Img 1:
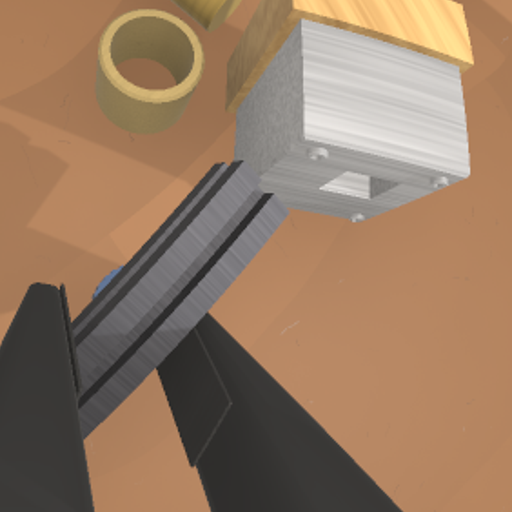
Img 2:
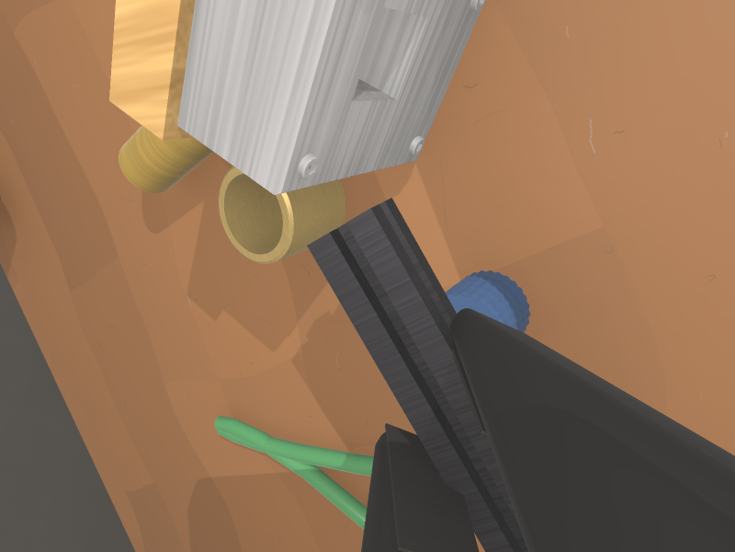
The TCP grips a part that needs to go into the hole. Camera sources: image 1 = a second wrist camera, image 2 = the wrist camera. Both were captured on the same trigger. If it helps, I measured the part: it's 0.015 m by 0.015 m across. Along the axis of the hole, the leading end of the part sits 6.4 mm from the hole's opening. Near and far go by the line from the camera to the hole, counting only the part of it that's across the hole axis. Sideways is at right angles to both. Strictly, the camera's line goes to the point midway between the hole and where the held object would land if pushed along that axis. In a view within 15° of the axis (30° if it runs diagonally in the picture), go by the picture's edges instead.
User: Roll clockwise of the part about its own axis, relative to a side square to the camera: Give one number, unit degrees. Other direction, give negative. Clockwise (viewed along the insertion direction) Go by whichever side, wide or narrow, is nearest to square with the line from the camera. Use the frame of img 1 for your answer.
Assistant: 20.5

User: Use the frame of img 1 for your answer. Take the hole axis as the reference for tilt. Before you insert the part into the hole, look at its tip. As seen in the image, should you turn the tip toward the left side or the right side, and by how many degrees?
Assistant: The left side, 32.7 degrees

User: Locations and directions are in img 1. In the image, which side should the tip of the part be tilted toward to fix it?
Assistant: Left

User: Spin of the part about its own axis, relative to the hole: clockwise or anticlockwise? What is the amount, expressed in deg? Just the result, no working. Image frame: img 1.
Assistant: 14.0° clockwise

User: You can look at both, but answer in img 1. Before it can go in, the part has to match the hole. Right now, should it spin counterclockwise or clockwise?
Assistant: counterclockwise

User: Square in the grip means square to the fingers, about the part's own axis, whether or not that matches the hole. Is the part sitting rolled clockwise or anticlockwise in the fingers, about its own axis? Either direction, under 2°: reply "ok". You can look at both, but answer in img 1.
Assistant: Anticlockwise

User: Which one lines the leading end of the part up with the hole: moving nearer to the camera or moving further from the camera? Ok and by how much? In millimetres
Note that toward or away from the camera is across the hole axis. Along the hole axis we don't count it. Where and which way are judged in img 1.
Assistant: 16.0 mm further

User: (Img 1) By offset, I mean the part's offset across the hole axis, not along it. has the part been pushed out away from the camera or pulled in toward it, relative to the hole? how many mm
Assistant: pulled in toward the camera, 16.0 mm

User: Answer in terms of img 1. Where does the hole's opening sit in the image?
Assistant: (359, 186)

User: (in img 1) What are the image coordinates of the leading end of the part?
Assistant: (251, 186)

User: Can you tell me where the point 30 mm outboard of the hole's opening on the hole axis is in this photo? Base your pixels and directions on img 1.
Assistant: (351, 314)

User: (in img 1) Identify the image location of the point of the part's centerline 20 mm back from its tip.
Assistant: (192, 256)

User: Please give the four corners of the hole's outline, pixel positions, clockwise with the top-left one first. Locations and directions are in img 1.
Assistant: (317, 188), (347, 171), (402, 183), (369, 199)

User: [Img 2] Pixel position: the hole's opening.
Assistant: (390, 58)

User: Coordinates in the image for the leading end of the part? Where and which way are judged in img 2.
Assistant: (351, 220)

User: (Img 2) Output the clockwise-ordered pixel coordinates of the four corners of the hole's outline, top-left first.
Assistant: (383, 6), (428, 17), (396, 99), (351, 101)

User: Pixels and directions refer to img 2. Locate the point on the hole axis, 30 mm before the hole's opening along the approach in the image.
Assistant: (536, 136)

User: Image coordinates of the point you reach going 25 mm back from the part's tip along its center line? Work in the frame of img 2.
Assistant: (412, 327)

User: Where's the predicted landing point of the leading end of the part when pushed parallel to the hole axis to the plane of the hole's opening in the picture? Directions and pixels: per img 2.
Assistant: (327, 204)

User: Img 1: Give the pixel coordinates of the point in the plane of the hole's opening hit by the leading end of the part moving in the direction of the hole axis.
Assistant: (253, 158)

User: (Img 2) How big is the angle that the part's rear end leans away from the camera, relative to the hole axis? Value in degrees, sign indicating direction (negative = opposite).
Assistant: 18.7
